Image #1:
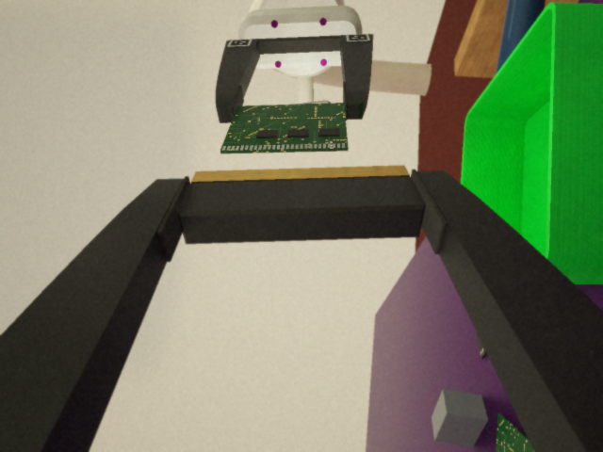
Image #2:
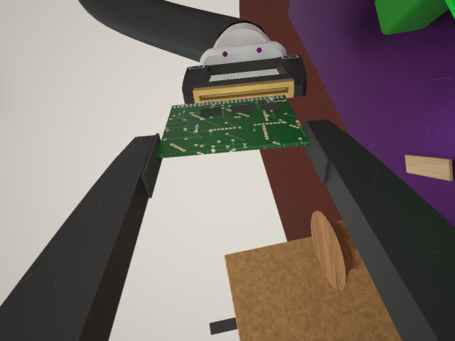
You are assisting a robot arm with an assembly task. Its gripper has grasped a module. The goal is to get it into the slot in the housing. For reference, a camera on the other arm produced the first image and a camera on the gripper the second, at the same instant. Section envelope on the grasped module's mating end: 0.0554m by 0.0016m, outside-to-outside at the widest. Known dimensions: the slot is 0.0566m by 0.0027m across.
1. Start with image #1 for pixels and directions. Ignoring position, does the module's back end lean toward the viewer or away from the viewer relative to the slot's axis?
toward
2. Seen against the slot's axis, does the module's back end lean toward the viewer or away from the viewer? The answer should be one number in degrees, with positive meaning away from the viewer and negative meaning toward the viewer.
-7
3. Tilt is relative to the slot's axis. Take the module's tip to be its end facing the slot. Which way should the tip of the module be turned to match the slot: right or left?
Right
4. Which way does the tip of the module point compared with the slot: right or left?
Left
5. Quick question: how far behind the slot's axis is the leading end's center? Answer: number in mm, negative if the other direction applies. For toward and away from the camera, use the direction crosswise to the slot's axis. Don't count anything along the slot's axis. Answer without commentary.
+9.1
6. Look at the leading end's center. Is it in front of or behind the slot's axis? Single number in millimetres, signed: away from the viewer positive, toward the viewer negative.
+9.1
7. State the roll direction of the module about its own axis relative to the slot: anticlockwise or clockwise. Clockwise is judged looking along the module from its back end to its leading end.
clockwise
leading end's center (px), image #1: (283, 151)
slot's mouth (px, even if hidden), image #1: (300, 182)
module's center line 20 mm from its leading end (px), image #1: (286, 128)
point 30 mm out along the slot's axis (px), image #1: (299, 144)
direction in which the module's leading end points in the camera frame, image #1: [-0.04, 0.68, -0.73]
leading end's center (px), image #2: (228, 101)
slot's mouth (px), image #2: (243, 94)
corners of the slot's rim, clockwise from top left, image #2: (199, 96), (288, 87), (288, 92), (200, 100)
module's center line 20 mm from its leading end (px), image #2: (229, 119)
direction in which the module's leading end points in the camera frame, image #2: [-0.03, -0.60, 0.80]
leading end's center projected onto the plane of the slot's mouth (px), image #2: (231, 81)
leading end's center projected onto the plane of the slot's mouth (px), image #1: (280, 206)
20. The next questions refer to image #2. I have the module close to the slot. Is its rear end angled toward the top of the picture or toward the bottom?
Bottom
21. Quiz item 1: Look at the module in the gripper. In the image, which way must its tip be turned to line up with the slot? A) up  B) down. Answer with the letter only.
B
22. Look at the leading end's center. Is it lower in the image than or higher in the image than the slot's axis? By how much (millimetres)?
higher, 8.0 mm
